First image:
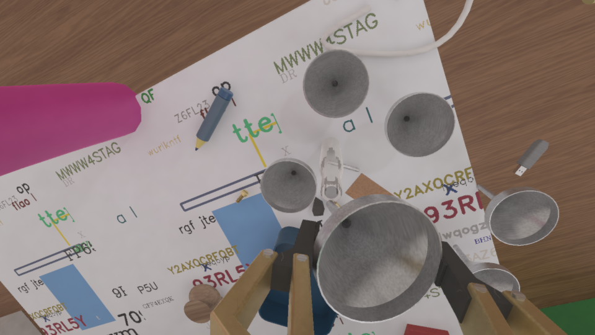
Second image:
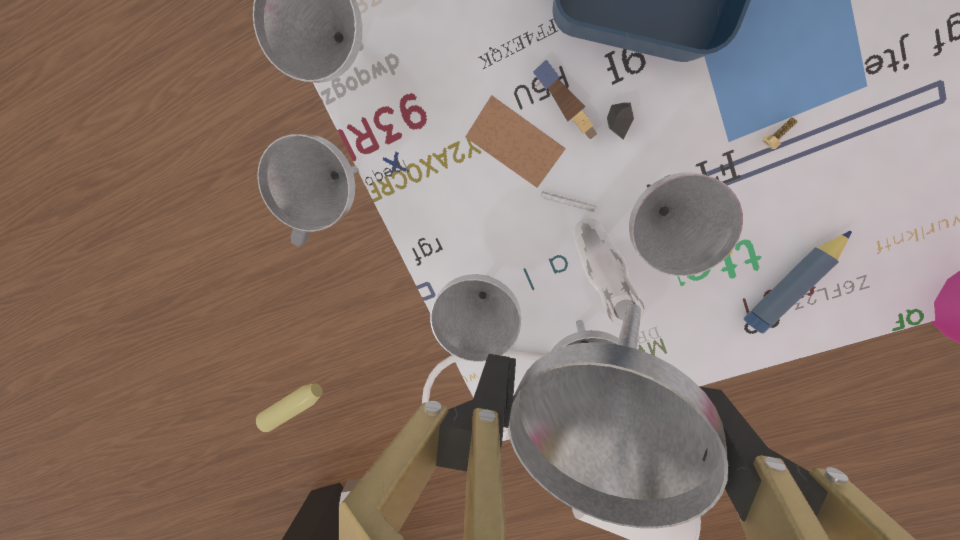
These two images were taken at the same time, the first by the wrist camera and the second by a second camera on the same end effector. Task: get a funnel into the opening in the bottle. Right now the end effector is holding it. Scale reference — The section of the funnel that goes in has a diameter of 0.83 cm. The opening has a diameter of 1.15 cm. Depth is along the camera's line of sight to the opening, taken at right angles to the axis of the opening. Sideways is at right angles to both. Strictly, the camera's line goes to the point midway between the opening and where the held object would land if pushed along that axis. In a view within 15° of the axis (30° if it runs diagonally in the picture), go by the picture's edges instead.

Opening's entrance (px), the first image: (331, 192)
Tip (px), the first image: (329, 204)
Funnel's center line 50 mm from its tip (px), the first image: (353, 231)
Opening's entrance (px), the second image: (625, 310)
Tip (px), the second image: (633, 310)
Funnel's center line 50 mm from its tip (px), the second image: (620, 376)
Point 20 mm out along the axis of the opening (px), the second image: (634, 328)
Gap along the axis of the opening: 11 mm
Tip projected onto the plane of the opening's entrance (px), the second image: (628, 300)
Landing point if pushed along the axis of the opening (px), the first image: (329, 198)
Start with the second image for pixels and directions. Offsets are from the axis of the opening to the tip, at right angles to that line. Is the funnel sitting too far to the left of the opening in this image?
No
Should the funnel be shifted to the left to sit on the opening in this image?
Yes
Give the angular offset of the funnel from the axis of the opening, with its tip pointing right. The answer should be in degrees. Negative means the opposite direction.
17.7
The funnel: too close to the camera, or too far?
Too close
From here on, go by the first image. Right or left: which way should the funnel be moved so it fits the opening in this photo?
right
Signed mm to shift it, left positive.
-1 mm
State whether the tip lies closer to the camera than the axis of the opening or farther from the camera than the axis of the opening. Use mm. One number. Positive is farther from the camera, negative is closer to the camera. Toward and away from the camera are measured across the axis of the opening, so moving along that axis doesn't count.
5
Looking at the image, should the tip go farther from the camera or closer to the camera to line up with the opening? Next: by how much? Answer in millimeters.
Closer, 5 mm
